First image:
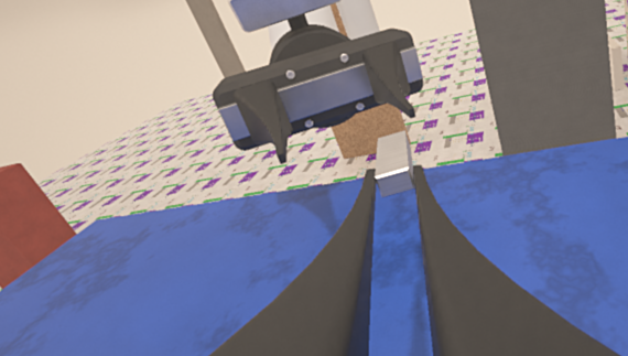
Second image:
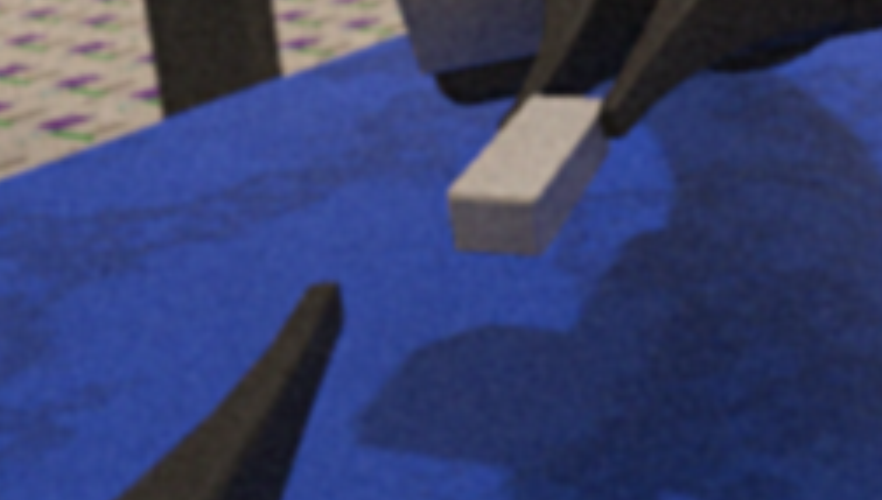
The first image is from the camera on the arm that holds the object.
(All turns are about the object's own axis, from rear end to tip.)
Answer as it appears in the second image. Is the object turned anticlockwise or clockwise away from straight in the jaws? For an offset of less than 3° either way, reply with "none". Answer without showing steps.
clockwise
